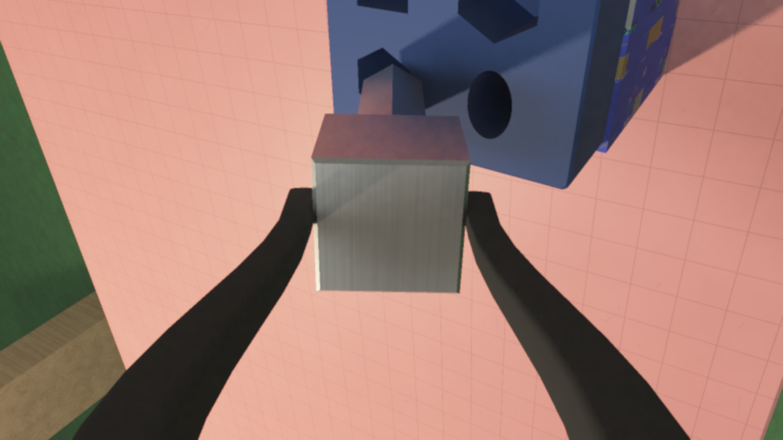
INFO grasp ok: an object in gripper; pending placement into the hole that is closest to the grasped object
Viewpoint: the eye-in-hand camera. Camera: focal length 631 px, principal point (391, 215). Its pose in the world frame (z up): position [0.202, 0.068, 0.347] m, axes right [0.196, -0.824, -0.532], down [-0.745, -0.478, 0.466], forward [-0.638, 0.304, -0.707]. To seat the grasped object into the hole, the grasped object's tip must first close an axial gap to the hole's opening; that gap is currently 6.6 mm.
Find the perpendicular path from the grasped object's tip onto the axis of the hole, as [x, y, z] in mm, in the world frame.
[0.1, 8.6, 0.0]
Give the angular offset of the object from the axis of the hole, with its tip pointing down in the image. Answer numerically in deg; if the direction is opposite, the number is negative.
-13
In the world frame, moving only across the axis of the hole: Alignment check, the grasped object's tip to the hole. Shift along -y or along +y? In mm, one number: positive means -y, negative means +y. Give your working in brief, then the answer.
Move down in the image ≈ -6.8 mm, along [-0.64, -0.77, 0.00]
Move farther from the camera ≈ 5.4 mm, along [-0.77, 0.64, 0.00]
y: -6.8 × -0.77 + 5.4 × 0.64 = 8.7 mm
Final answer: -8.7
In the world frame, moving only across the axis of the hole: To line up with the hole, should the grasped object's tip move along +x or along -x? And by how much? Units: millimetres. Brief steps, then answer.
Move down in the image ≈ -6.8 mm, along [-0.64, -0.77, 0.00]
Move farther from the camera ≈ 5.4 mm, along [-0.77, 0.64, 0.00]
x: -6.8 × -0.64 + 5.4 × -0.77 = 0.2 mm
Final answer: 0.2 mm +x
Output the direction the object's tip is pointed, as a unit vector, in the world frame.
[-0.22, 0.48, -0.85]
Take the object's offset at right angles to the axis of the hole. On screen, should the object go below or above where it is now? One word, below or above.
above
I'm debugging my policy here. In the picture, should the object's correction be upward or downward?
Upward
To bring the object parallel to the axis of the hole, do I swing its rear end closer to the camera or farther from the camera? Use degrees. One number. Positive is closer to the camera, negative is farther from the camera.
-30
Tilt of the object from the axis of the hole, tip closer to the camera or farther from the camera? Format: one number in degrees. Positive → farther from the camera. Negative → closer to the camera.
30
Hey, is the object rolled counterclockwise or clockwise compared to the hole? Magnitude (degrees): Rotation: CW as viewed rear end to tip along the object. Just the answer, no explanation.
0°
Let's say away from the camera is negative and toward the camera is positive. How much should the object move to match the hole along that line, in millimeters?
-5.4 mm
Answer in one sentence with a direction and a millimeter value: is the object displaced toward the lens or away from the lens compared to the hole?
It is displaced 5.4 mm toward the lens.
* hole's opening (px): (383, 82)
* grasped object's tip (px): (392, 97)
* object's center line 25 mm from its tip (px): (391, 117)
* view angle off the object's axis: 17°
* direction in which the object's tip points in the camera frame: [0.01, -0.46, 0.89]
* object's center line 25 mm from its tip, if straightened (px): (355, 120)
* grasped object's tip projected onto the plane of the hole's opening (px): (401, 91)
